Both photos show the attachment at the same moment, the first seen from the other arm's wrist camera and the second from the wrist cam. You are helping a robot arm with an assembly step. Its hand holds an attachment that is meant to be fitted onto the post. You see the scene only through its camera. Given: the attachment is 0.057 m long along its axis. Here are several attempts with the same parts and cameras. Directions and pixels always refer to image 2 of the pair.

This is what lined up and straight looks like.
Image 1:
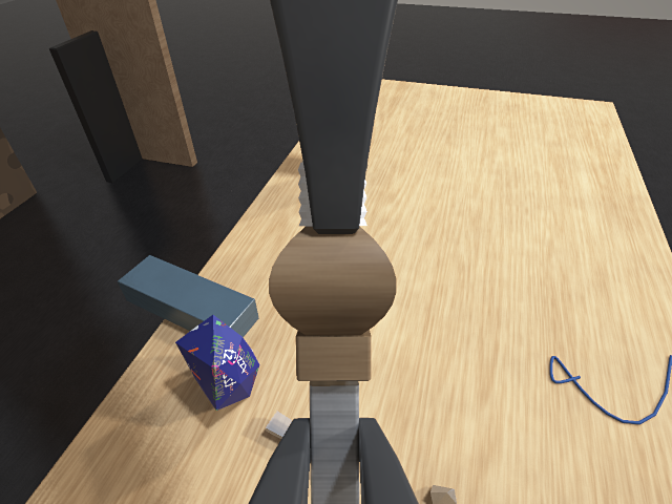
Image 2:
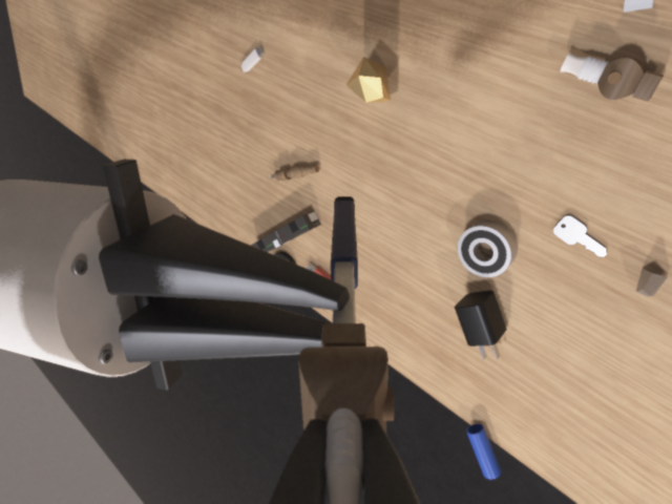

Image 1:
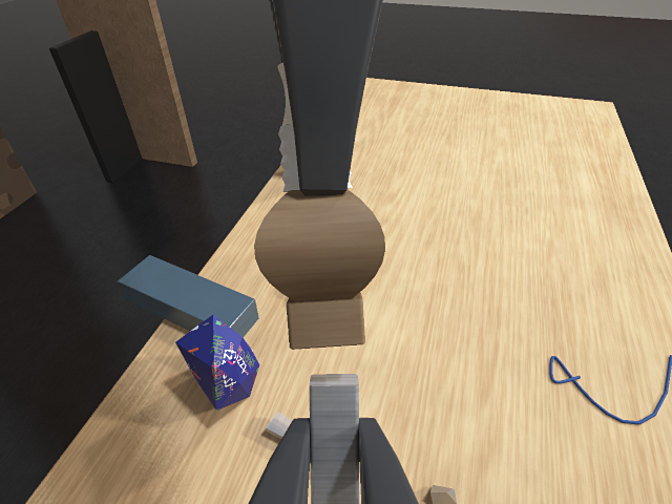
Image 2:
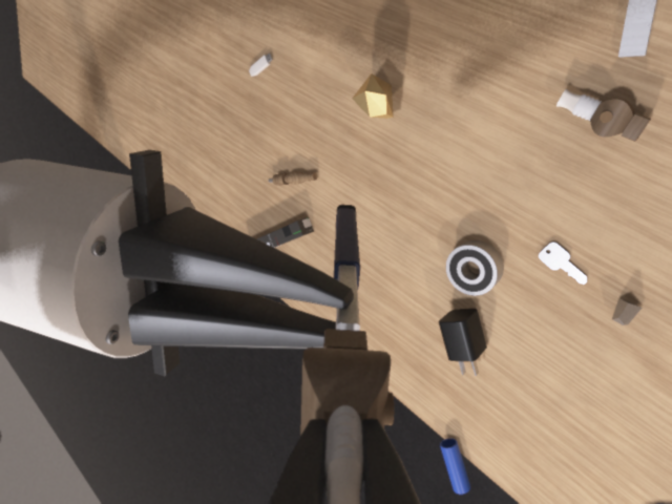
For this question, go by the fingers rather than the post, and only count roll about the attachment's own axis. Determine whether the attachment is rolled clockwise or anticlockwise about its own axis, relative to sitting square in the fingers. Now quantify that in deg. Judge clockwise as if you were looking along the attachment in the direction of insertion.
Clockwise, 4.2°
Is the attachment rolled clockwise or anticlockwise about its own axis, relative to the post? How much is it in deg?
Anticlockwise, 1.0°
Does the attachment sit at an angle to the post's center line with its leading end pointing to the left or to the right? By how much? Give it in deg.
Right, 0.1°
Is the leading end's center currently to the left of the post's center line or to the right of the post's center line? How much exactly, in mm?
Left, 1.0 mm
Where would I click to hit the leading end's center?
(344, 353)
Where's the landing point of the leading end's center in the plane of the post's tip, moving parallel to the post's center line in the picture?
(344, 334)
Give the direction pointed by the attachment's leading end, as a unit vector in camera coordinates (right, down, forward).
[0.02, -0.33, 0.94]
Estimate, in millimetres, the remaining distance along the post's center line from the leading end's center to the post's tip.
9.4 mm
